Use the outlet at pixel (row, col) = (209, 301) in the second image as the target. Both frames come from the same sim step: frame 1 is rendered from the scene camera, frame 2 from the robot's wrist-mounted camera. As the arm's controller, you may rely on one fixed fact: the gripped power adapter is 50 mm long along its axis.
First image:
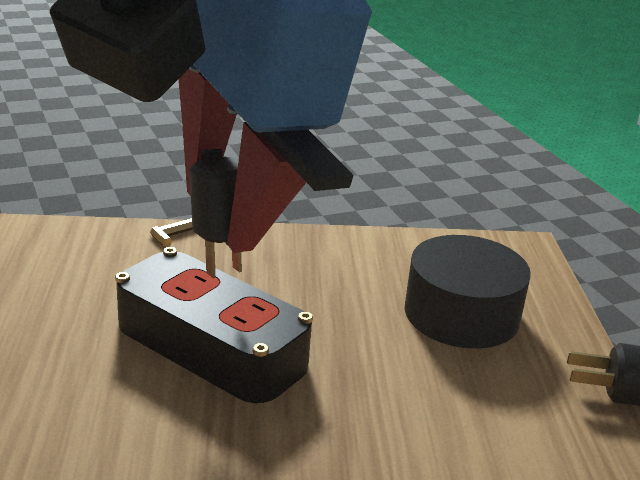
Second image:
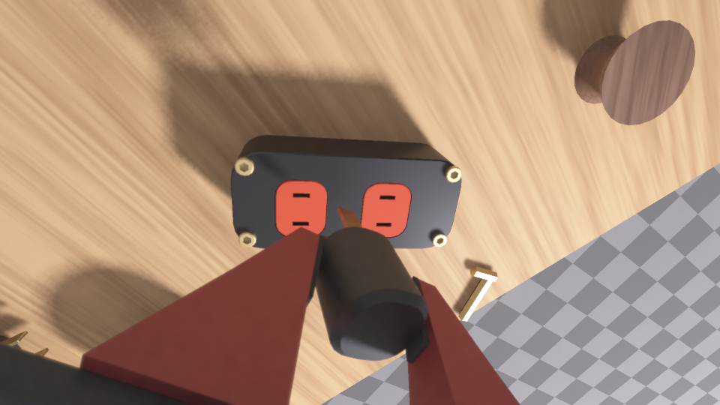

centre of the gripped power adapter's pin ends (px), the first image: (224, 273)
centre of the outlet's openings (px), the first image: (249, 313)
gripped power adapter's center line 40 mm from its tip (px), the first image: (221, 186)
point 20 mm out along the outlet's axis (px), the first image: (250, 275)
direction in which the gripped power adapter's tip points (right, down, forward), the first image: [-0.01, 0.93, 0.37]
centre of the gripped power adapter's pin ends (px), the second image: (337, 224)
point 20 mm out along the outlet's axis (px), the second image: (301, 234)
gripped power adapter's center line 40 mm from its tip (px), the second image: (371, 304)
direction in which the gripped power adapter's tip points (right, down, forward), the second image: [-0.27, -0.49, 0.83]
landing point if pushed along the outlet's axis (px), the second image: (333, 204)
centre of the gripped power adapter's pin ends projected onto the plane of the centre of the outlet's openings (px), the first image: (223, 304)
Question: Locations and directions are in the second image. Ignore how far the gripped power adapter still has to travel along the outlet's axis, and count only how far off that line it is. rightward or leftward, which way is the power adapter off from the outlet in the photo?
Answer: rightward
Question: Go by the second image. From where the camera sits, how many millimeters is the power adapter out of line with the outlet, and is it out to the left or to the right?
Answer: 13 mm, to the right
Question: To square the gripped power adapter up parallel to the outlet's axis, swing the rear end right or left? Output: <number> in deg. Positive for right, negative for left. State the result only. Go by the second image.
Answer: -7
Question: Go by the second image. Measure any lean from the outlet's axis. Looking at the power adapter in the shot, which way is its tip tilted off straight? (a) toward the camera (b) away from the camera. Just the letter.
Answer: a
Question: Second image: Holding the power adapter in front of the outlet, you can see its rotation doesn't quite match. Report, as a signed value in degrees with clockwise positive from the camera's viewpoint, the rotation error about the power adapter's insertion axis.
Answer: +22 degrees
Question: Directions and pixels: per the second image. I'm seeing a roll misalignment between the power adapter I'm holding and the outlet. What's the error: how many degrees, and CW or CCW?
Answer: 22° CW
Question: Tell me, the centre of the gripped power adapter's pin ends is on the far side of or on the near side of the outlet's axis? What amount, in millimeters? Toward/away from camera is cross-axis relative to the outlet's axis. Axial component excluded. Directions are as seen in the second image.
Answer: near side, 1 mm
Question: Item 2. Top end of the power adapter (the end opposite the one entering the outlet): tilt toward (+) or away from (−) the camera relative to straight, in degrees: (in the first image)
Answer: -9°
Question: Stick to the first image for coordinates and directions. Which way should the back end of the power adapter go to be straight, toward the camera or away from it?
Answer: Toward the camera, by 9°.
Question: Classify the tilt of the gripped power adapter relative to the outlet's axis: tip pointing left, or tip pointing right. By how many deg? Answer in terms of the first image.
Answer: right, 3°
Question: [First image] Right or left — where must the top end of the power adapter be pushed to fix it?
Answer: It must be pushed to the right.
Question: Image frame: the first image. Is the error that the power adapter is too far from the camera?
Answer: Yes
